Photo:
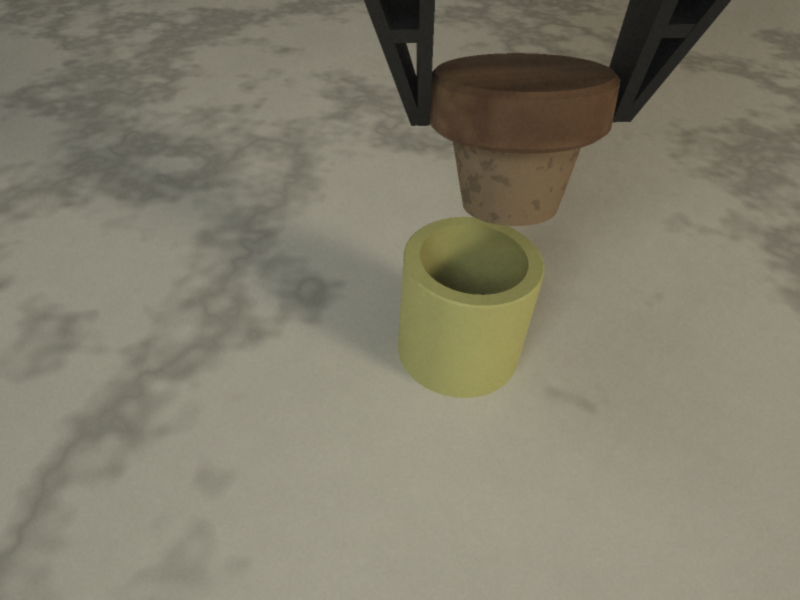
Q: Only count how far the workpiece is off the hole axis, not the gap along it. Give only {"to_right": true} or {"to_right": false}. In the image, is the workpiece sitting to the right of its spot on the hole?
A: {"to_right": true}
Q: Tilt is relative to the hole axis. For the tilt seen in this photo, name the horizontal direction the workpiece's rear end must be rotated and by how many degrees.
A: Right, 6°
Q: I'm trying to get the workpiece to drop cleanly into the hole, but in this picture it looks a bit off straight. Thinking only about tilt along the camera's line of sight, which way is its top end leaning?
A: Away from the camera
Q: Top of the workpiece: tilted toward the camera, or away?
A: Away
